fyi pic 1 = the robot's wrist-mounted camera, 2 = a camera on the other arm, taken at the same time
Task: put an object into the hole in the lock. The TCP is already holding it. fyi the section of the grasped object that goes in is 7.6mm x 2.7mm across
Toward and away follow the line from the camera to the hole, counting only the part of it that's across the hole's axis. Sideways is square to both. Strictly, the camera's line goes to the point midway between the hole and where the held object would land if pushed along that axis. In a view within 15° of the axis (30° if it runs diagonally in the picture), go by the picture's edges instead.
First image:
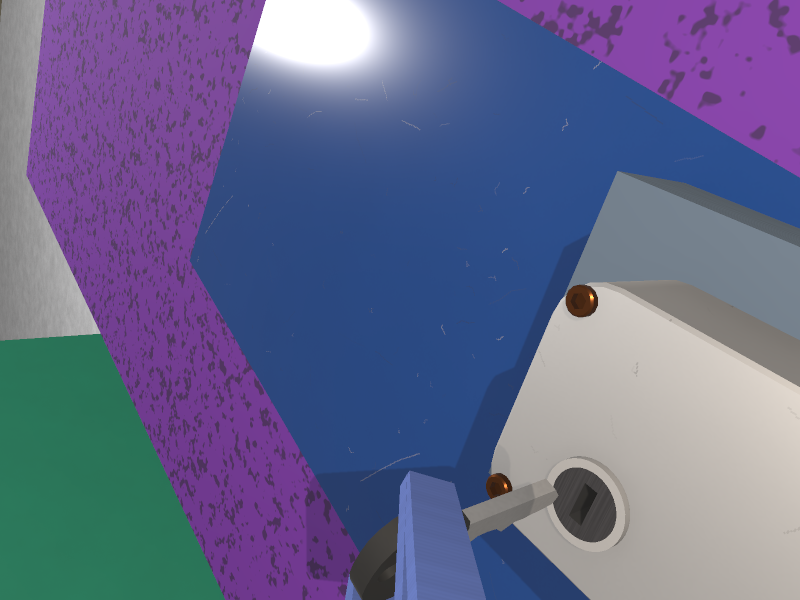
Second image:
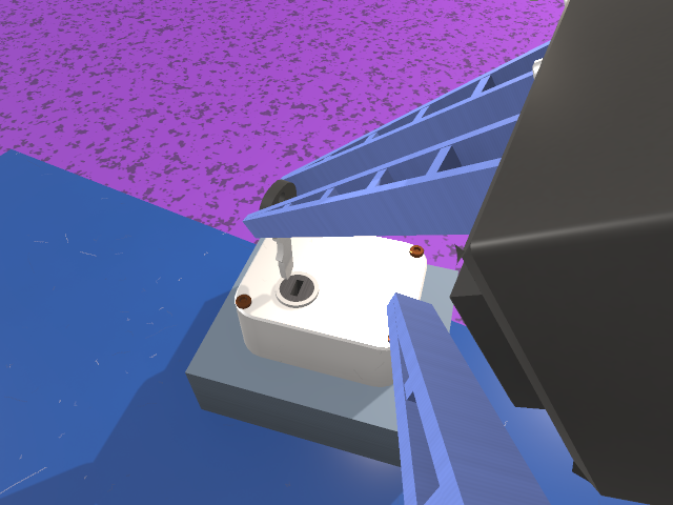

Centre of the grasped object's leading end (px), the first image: (550, 493)
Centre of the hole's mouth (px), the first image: (583, 504)
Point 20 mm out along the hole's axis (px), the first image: (514, 534)
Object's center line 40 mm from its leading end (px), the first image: (383, 561)
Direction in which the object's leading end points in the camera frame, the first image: [0.75, -0.04, 0.66]
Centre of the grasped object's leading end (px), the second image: (286, 276)
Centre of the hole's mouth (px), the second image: (296, 287)
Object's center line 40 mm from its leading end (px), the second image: (277, 196)
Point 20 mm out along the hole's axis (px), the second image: (293, 252)
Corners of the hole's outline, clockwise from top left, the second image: (296, 279), (303, 281), (297, 296), (289, 294)
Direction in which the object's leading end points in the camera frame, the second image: [-0.01, 0.68, 0.73]
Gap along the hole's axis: 5 mm
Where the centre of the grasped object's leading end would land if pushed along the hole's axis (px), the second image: (286, 284)
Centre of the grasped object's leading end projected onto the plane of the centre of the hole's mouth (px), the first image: (566, 487)
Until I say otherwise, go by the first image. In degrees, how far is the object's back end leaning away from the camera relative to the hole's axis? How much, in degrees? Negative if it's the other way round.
0
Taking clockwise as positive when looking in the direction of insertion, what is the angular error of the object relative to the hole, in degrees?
10°
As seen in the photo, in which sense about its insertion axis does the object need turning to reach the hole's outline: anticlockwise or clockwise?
anticlockwise
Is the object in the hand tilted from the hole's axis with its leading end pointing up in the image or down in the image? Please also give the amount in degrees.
0°
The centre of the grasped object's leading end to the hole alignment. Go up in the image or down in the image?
Down
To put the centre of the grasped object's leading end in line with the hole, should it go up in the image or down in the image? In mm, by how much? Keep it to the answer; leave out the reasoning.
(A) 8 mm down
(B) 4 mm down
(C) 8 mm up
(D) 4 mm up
B
